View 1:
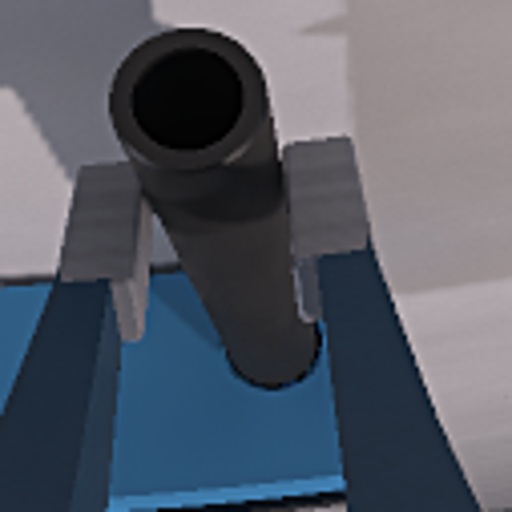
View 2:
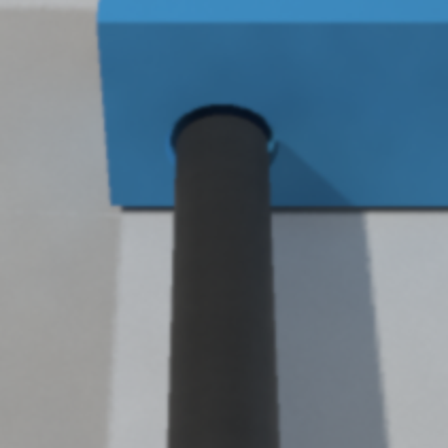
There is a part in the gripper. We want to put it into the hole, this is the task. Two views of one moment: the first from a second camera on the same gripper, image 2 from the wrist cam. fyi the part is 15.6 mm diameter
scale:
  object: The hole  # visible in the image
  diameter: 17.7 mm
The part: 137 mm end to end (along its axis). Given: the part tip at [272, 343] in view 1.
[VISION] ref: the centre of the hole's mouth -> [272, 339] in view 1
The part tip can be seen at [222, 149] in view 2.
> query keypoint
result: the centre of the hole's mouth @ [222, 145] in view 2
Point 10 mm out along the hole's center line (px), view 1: [269, 330]
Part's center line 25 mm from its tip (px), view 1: [263, 317]
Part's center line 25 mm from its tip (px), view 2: [222, 262]
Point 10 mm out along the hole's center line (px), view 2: [221, 188]
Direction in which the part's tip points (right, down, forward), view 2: [0.00, -0.67, 0.74]
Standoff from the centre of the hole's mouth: 1.9 mm
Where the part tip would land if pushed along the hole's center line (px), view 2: [222, 141]
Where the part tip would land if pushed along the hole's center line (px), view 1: [272, 345]
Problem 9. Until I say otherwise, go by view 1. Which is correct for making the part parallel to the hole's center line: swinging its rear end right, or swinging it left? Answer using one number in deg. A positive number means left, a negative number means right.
0
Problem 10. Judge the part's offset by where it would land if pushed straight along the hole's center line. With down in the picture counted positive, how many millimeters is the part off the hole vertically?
1.0 mm
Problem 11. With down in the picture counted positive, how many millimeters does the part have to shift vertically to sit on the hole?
-1.0 mm
